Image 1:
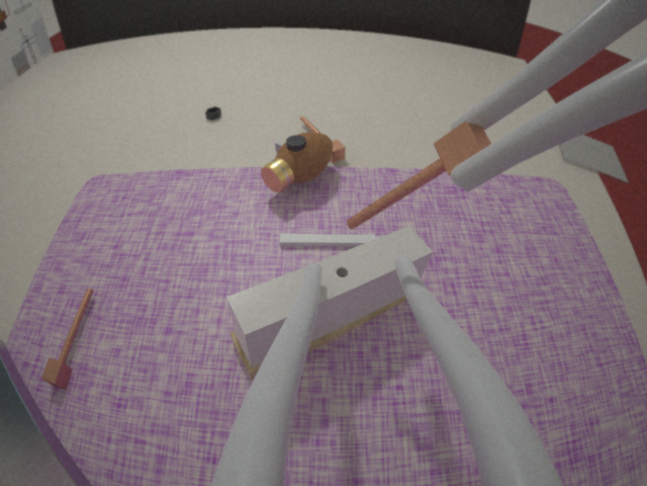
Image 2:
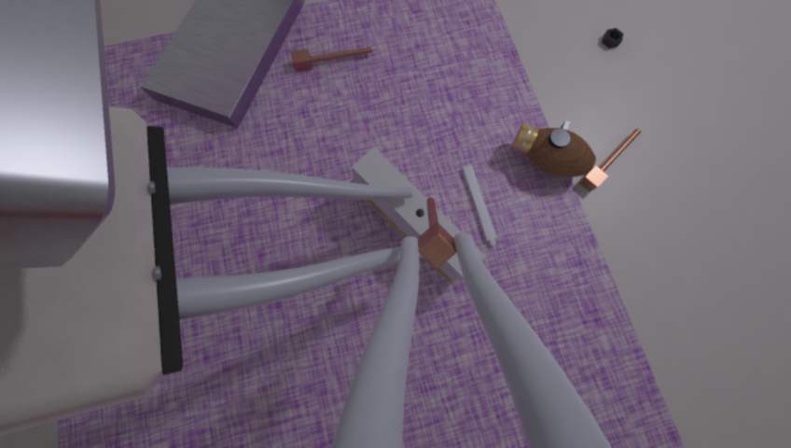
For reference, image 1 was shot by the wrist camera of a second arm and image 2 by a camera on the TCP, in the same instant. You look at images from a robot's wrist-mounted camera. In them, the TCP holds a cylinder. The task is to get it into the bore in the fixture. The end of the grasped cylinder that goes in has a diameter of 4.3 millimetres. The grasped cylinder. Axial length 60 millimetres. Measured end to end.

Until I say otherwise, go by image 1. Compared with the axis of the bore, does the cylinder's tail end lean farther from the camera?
No
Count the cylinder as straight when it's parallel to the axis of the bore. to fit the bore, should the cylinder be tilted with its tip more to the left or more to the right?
right
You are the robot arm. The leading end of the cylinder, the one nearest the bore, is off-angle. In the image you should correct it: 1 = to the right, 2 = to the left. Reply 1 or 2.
1
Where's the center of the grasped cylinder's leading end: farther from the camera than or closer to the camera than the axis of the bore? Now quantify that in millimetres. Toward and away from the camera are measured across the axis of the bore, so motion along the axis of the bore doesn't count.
Farther, 2.1 mm
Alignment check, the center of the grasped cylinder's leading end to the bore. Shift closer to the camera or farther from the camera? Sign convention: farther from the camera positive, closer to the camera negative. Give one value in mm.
-2.1
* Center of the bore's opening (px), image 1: (342, 272)
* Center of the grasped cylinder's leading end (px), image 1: (351, 224)
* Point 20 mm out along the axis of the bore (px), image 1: (348, 240)
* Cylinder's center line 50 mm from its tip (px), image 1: (455, 156)
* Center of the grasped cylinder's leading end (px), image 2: (430, 201)
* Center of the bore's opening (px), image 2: (419, 212)
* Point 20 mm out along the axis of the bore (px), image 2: (424, 205)
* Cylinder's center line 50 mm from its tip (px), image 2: (436, 240)
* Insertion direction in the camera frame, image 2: [-0.08, 0.20, 0.98]
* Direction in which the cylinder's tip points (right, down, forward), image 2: [0.03, -0.35, 0.94]
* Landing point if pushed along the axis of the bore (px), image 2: (423, 212)
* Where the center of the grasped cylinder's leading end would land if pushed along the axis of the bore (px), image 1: (342, 268)
